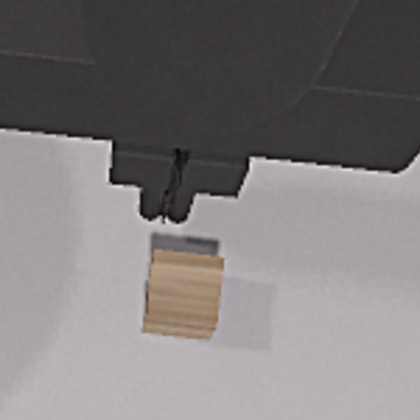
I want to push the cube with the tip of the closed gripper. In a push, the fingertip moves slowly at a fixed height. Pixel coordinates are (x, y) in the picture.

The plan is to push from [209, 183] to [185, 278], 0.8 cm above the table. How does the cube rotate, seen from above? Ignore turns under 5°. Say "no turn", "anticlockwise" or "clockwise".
no turn
